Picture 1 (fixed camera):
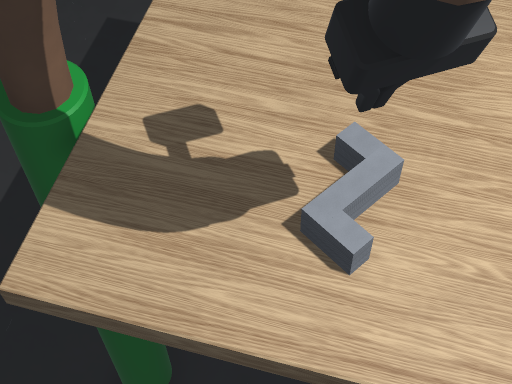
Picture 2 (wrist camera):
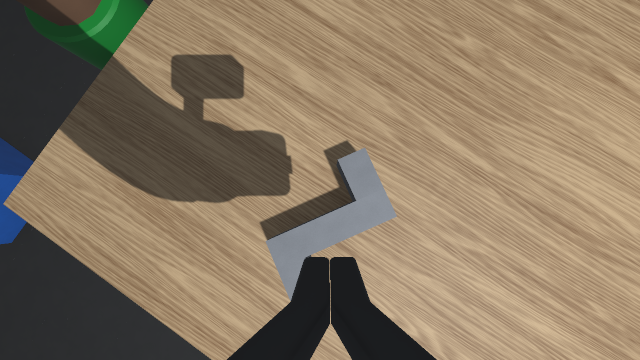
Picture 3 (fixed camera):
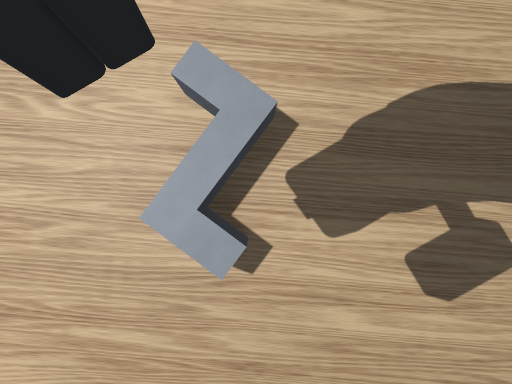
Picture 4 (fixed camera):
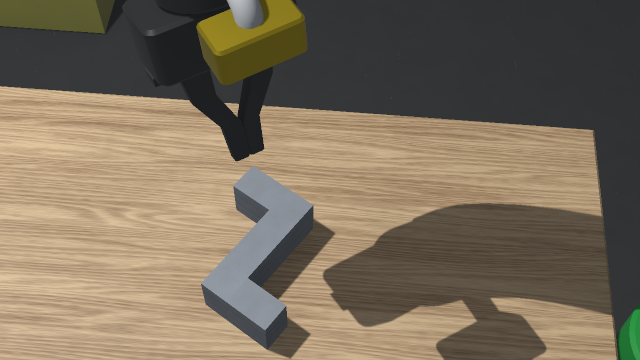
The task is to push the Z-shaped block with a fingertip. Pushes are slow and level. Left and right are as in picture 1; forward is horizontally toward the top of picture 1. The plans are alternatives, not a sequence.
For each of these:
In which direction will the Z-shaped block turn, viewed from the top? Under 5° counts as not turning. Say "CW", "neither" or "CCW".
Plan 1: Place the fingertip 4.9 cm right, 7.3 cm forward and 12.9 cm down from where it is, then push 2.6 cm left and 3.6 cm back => neither
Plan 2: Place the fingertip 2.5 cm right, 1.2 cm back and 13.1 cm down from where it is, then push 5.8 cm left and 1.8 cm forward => CW
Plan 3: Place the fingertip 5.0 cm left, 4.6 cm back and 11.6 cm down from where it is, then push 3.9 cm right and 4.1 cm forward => neither
